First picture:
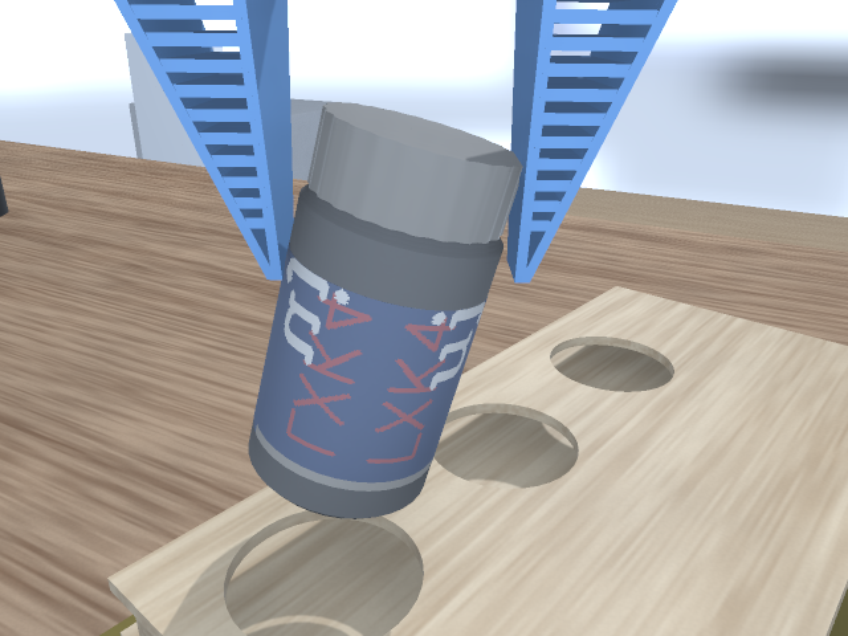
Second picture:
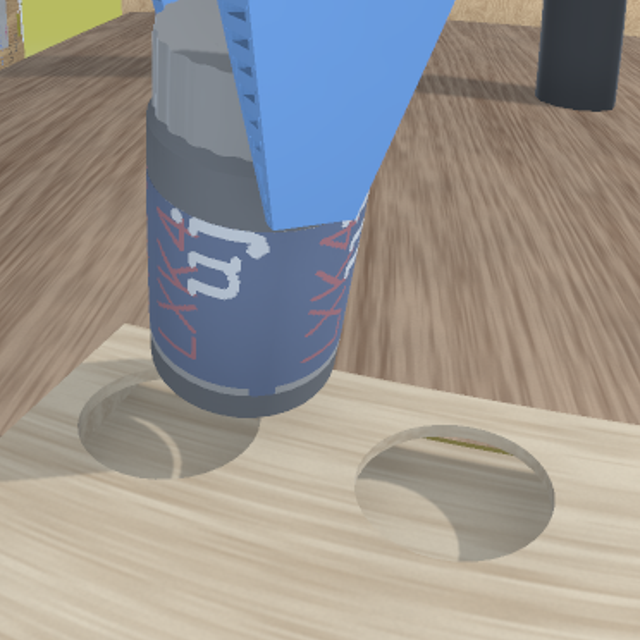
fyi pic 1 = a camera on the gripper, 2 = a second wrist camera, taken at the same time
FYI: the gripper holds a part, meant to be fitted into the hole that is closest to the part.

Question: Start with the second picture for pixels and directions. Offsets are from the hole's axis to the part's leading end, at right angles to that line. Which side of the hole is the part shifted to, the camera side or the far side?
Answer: The far side, 2.6 mm.
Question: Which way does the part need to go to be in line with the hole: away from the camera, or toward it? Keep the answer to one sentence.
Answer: It needs to go toward the camera.
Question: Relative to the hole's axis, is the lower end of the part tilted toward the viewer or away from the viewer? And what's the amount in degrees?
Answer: away, 14°
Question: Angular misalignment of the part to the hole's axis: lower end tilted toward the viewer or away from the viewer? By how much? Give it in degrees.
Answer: away, 14°
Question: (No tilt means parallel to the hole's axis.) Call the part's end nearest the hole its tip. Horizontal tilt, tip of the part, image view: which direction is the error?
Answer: Left
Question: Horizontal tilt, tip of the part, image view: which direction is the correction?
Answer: Right
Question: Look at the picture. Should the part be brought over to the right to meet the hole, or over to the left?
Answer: left
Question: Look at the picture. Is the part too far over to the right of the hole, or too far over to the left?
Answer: right
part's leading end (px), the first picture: (337, 463)
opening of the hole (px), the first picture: (325, 571)
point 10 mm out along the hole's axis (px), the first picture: (322, 528)
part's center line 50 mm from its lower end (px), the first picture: (401, 223)
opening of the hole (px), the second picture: (168, 418)
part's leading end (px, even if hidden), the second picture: (242, 352)
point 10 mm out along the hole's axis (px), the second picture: (164, 376)
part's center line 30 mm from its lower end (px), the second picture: (253, 227)
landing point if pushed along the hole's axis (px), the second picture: (244, 406)
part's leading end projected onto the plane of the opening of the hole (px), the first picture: (339, 516)
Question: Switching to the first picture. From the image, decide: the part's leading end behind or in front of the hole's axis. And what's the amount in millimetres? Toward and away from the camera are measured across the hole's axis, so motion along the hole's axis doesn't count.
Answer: behind, 14.8 mm
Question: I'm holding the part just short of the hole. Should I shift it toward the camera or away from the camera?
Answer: I should shift it toward the camera.
